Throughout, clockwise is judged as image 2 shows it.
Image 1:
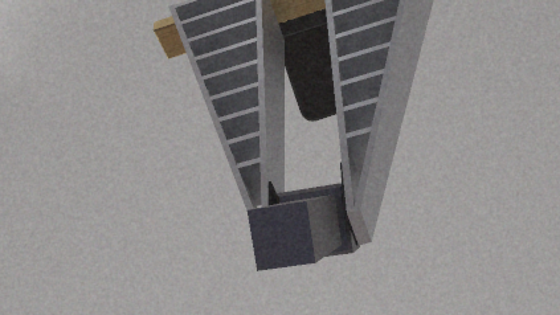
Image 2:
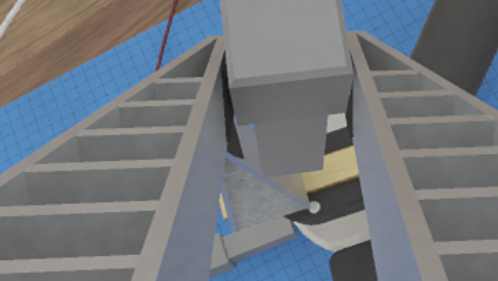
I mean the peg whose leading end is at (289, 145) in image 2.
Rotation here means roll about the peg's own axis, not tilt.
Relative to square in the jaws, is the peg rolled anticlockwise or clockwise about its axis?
Anticlockwise
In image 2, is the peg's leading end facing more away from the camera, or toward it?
Away
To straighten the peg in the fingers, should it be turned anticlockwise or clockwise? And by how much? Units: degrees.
Clockwise, 5°
